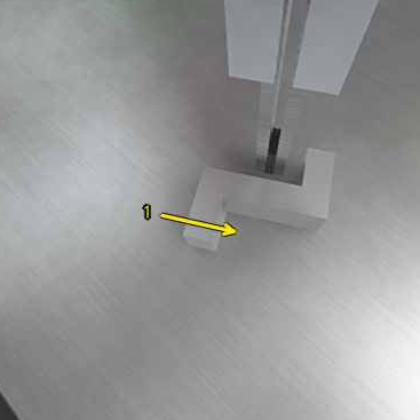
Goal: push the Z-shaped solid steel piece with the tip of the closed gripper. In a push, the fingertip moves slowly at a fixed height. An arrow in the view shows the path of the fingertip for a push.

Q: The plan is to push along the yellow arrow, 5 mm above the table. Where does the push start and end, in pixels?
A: From [162, 215] to [233, 231]

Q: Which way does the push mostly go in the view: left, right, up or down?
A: right

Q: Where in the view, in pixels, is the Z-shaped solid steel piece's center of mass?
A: [262, 199]

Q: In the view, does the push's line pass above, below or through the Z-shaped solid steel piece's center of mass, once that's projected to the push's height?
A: Below it

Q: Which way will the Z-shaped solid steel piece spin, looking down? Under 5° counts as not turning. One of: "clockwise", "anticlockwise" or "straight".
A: anticlockwise
